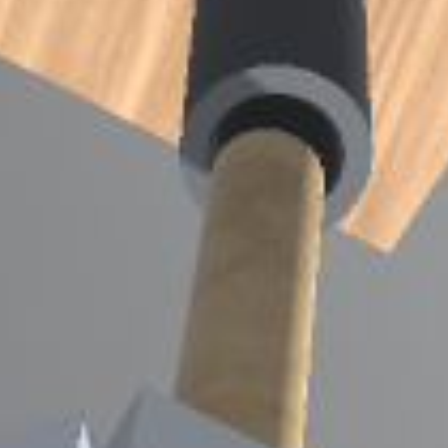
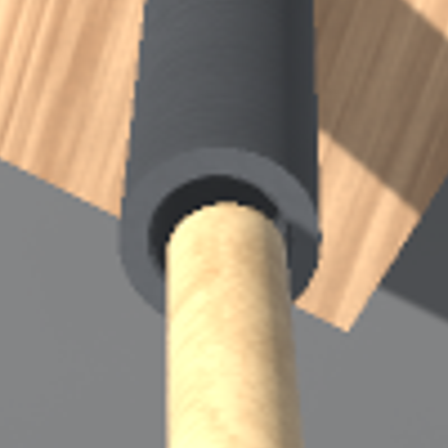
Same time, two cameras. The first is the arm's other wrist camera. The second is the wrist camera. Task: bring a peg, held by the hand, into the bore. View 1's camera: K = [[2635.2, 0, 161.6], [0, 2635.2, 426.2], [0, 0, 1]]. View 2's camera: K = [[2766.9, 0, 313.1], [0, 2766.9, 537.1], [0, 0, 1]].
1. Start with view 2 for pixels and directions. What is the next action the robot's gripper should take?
Tilt the peg's rear end 2 deg left, pivoting on its tip. Move the peg 0.5 mm left. Then slide it straight in.
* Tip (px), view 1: [267, 181]
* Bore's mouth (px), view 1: [275, 155]
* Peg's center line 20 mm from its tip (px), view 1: [250, 312]
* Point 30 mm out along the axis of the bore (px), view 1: [269, 360]
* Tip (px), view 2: [226, 258]
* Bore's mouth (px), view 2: [219, 241]
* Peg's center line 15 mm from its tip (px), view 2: [232, 367]
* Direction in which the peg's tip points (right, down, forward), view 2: [-0.05, -0.53, 0.85]
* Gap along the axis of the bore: 3.5 mm
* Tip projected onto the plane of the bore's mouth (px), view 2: [227, 236]
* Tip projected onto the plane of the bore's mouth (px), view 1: [268, 161]
